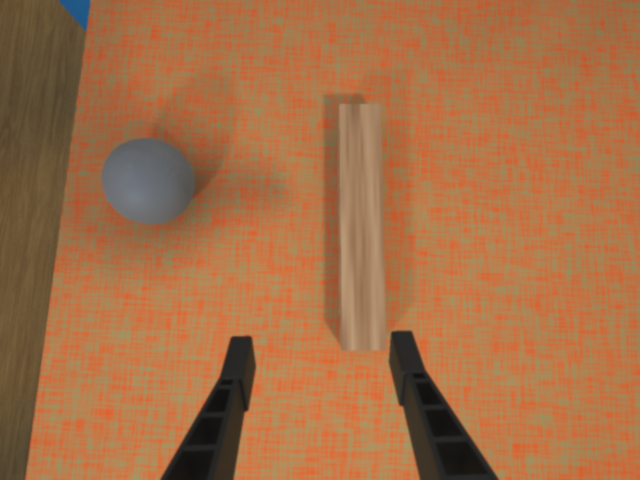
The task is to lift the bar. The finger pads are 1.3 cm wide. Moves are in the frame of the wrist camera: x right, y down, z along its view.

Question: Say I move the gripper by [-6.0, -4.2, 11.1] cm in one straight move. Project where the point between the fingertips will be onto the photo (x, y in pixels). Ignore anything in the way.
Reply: [229, 236]

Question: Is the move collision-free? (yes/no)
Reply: yes

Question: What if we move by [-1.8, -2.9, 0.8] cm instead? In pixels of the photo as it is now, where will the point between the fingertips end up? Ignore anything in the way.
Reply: [274, 269]

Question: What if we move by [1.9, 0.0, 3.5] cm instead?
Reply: [364, 327]

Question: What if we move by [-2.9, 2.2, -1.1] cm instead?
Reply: [235, 425]
